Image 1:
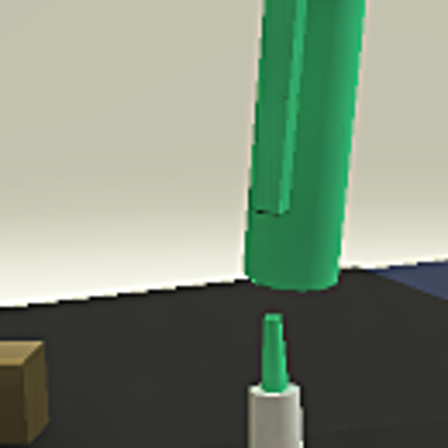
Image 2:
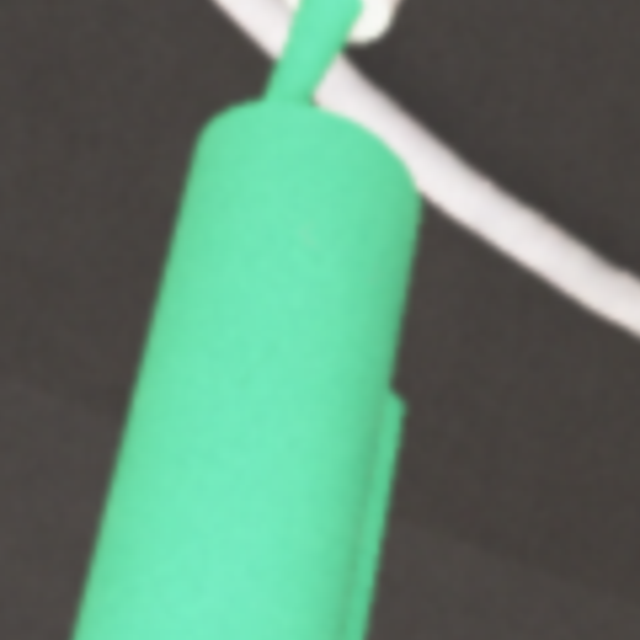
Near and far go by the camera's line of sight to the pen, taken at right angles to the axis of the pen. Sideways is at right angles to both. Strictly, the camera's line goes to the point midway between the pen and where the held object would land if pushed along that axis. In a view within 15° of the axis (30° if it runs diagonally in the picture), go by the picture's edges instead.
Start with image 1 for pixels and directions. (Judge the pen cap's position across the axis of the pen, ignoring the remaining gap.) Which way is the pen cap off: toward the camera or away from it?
Toward the camera, 2.5 mm.
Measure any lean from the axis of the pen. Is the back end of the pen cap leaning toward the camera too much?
Yes
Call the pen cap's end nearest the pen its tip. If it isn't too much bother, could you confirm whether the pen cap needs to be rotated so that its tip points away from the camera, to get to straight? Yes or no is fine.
No
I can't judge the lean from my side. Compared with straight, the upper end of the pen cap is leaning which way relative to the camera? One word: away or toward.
toward
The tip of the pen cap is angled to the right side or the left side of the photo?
It is angled to the left side.
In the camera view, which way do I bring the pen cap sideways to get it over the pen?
To the left
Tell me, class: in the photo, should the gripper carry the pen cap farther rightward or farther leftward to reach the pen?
It should carry it farther leftward.
